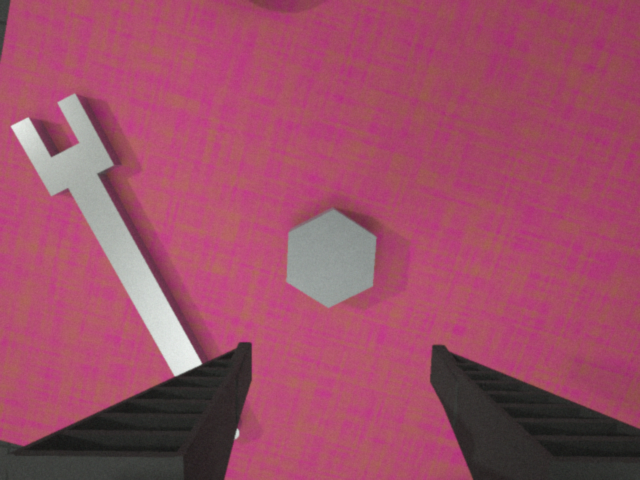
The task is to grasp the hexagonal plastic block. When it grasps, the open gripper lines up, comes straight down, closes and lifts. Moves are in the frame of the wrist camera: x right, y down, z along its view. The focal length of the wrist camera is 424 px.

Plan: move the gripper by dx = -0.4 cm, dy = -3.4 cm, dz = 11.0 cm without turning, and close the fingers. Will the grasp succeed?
Yes.

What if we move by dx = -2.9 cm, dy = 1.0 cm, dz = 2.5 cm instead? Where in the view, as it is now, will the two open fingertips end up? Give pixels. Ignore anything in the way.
(194, 368) and (348, 370)

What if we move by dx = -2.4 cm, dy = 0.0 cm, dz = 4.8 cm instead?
(218, 332) and (354, 334)

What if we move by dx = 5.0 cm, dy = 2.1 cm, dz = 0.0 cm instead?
(386, 416) and (563, 418)

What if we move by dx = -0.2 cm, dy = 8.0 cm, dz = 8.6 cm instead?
(272, 456) and (388, 457)

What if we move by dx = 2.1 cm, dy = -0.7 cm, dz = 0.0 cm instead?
(308, 342) and (487, 345)

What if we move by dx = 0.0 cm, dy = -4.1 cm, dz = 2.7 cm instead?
(261, 249) and (414, 251)

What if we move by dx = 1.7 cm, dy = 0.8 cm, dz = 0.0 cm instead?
(298, 383) and (477, 385)
